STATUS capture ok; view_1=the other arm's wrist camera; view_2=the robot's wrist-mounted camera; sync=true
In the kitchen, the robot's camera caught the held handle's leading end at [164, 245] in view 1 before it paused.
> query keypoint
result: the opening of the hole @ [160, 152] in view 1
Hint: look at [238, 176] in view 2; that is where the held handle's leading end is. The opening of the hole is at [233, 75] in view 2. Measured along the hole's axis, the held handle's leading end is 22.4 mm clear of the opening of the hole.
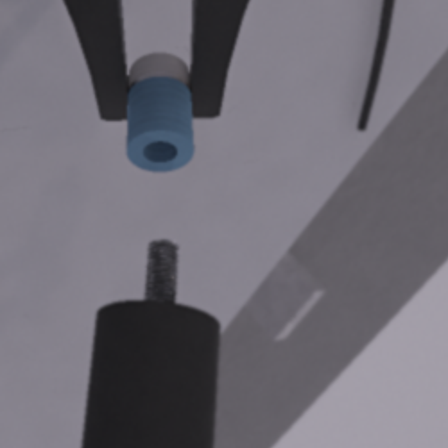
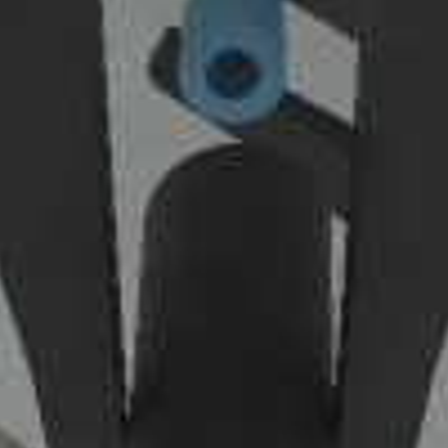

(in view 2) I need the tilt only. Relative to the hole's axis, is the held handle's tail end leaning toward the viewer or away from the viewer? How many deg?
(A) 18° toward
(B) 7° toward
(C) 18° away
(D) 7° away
B
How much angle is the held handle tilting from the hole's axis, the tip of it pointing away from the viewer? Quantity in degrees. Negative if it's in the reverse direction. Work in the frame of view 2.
7
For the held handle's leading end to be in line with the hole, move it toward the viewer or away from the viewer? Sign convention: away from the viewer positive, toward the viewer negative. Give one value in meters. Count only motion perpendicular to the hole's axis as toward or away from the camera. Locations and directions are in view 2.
-0.0010
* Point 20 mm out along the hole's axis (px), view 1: [161, 236]
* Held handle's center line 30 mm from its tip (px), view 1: [149, 423]
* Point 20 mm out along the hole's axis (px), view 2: [233, 157]
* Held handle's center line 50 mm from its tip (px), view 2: [231, 409]
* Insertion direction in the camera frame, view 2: [0.07, -0.70, 0.71]
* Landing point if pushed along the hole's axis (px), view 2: [238, 82]
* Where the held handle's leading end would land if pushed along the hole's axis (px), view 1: [162, 148]
